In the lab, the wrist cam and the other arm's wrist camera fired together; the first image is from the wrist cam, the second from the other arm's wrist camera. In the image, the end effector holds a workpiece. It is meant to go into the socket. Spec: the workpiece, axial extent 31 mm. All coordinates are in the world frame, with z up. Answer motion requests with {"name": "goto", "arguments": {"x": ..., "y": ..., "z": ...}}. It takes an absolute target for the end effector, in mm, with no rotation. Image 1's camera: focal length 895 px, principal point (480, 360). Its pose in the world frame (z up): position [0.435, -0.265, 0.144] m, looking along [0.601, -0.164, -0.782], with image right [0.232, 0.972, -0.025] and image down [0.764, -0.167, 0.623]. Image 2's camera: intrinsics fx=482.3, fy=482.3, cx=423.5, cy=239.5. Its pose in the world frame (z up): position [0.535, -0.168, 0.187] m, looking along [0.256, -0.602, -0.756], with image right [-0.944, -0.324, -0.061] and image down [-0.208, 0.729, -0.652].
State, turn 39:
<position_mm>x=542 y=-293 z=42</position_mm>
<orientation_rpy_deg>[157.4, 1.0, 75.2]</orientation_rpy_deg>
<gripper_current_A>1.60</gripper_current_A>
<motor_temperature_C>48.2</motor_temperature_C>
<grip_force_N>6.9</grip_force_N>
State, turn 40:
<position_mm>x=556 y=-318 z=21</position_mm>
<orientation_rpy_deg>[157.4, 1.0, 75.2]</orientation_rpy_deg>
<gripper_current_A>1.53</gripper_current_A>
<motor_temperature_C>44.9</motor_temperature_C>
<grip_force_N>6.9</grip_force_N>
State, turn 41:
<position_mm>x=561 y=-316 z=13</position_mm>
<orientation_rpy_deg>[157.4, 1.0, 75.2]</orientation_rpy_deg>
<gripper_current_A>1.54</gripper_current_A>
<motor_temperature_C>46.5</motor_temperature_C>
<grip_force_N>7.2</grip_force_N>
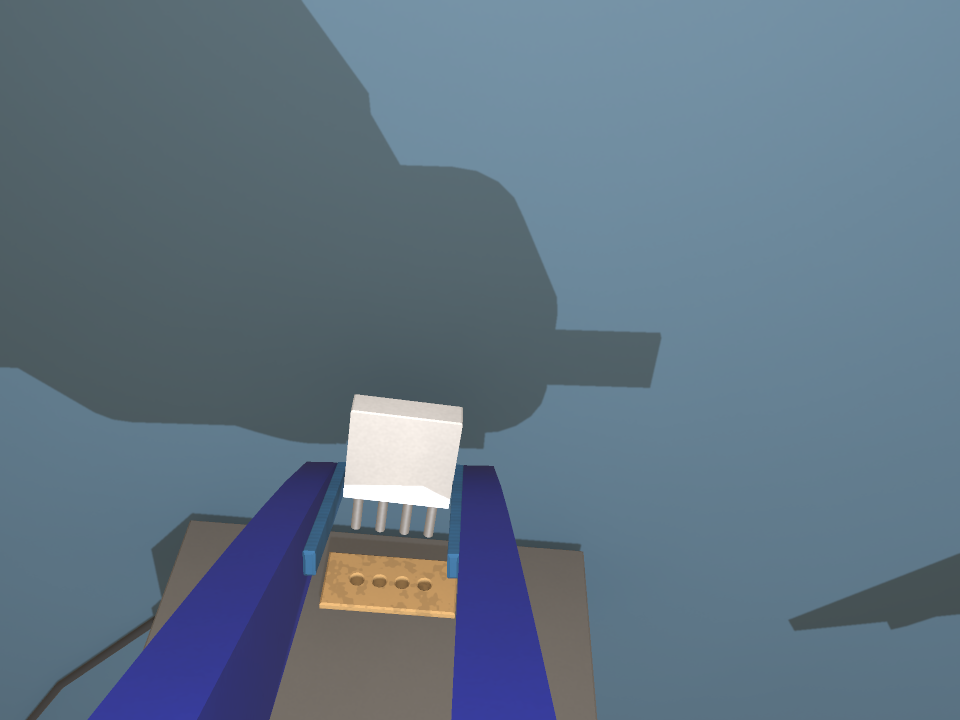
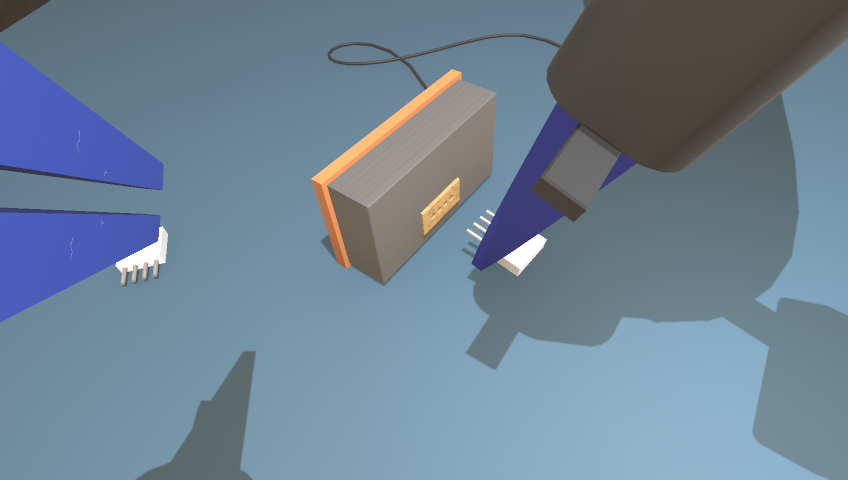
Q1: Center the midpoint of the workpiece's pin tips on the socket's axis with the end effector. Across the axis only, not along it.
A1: {"name": "goto", "arguments": {"x": 561, "y": -316, "z": 11}}
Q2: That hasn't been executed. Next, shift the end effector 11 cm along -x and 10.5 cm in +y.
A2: {"name": "goto", "arguments": {"x": 451, "y": -211, "z": 13}}
